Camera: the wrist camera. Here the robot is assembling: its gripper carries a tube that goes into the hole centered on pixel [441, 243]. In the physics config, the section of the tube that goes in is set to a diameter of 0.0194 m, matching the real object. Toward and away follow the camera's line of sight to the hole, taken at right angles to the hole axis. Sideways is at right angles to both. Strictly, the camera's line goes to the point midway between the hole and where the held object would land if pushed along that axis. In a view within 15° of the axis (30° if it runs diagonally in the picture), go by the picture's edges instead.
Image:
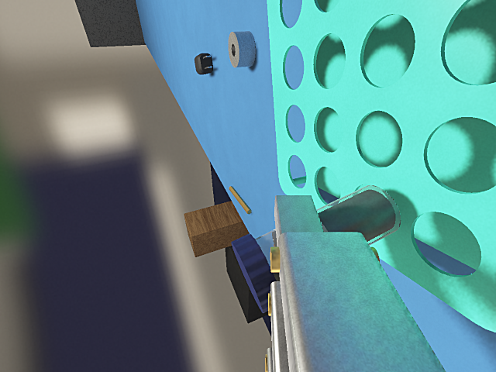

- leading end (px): (380, 207)
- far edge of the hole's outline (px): (416, 250)
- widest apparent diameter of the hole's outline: 79 px
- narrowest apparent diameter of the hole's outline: 54 px
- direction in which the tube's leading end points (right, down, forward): [0.90, -0.38, 0.23]
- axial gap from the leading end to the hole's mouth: 0.0047 m
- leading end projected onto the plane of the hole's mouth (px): (389, 204)
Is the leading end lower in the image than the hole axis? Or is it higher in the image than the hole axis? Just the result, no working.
higher
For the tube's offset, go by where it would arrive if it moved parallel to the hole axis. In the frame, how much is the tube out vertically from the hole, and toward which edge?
18.4 mm, toward the top edge
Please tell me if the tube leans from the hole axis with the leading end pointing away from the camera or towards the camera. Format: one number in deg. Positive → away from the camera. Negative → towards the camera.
-9
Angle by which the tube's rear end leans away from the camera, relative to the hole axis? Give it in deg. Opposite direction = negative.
9
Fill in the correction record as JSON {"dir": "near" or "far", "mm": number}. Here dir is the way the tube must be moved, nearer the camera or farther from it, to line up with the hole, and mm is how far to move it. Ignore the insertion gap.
{"dir": "near", "mm": 10.3}
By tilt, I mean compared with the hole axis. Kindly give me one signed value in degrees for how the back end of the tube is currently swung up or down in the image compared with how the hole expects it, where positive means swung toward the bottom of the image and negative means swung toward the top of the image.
+5°
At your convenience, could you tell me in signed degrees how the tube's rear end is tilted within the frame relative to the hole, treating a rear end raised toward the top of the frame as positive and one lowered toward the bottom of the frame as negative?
-5°
